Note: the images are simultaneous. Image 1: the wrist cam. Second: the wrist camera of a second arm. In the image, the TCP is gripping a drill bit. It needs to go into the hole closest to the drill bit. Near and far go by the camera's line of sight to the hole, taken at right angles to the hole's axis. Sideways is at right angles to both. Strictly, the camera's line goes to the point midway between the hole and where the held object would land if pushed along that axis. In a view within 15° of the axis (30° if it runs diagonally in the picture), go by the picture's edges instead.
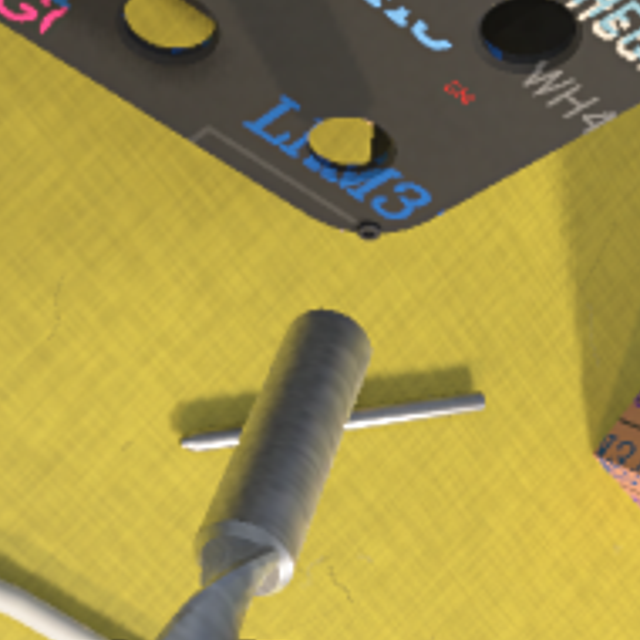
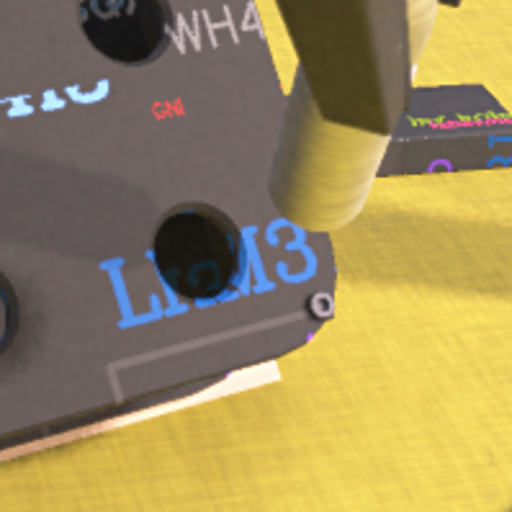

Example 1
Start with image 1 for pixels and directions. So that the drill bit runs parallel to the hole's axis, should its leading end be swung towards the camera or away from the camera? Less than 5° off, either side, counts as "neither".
towards
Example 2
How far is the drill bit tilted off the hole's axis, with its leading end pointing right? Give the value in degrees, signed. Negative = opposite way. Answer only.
10
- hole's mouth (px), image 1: (348, 150)
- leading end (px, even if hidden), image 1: (330, 340)
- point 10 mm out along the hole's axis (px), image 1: (343, 202)
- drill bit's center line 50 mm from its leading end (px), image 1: (232, 584)
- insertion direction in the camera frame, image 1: [0.11, -0.88, 0.45]
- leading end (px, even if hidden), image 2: (317, 187)
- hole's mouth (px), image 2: (199, 253)
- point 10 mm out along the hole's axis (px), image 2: (230, 235)
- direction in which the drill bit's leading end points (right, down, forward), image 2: [-0.19, 0.32, 0.93]
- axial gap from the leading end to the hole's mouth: 34.6 mm
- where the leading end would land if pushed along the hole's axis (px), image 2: (199, 252)
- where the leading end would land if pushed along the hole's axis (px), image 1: (348, 150)
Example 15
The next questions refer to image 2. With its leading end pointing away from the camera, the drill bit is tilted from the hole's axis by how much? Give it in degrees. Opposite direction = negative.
19
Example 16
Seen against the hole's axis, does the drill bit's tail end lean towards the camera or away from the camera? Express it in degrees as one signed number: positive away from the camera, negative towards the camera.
-19
